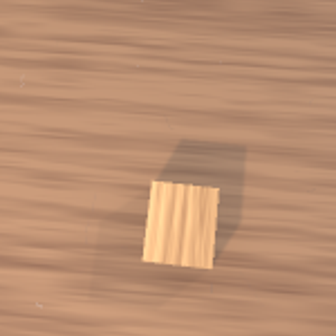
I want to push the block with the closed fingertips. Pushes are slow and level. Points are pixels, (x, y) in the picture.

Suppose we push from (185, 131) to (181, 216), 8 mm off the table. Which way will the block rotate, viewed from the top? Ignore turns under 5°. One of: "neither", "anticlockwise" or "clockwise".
neither
